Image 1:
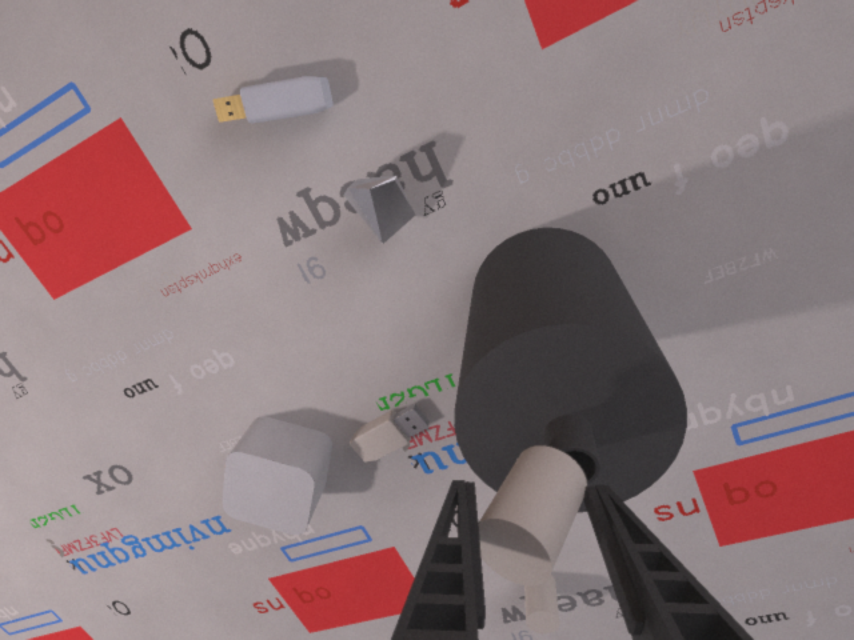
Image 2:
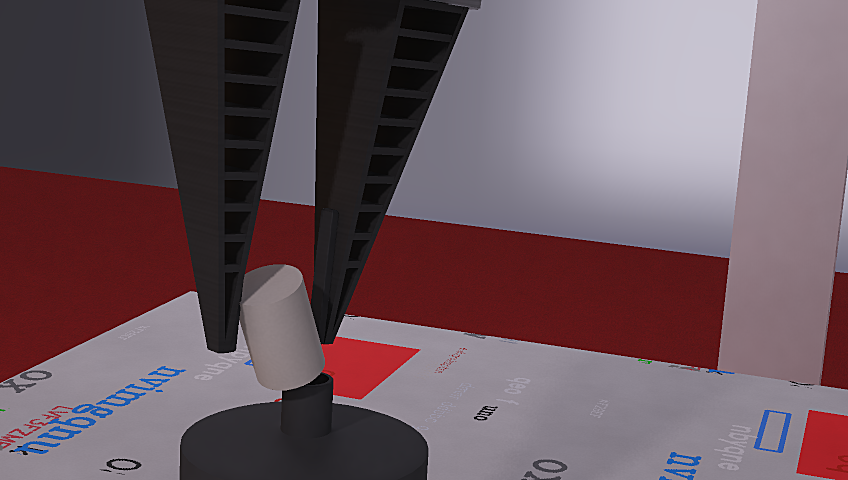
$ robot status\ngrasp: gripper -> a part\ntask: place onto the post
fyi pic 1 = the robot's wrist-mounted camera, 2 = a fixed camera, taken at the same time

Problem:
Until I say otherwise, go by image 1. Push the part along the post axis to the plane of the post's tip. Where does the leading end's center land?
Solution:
[550, 465]

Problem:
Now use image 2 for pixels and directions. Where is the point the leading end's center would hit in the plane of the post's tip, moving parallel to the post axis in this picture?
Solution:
[290, 382]

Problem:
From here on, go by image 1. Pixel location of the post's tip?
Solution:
[573, 468]

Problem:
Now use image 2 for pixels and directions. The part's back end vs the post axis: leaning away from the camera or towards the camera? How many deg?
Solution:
Towards, 18 deg

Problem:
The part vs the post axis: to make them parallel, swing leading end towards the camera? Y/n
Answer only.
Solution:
Yes

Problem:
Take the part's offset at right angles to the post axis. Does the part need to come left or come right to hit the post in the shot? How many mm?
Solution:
Right, 4 mm

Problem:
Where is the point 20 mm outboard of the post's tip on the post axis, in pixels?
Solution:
[311, 296]

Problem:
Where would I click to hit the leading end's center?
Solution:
[291, 369]

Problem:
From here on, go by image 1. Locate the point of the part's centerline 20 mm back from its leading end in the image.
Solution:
[518, 538]

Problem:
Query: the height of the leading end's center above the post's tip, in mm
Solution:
3 mm

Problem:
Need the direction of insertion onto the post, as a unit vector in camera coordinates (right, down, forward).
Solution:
[0.13, -0.41, 0.90]

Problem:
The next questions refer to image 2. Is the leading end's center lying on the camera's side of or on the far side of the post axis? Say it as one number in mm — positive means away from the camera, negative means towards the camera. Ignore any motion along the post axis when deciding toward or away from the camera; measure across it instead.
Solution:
-4

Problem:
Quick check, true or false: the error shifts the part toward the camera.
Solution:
True

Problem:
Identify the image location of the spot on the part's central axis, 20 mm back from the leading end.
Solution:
[270, 298]

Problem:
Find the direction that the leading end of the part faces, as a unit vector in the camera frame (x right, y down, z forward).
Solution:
[0.18, 0.84, 0.51]

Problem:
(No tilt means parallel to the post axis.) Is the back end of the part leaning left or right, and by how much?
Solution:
Left, 15°

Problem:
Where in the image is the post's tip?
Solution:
[308, 378]

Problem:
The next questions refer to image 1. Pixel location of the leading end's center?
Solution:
[551, 475]

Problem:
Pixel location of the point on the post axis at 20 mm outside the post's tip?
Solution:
[585, 534]
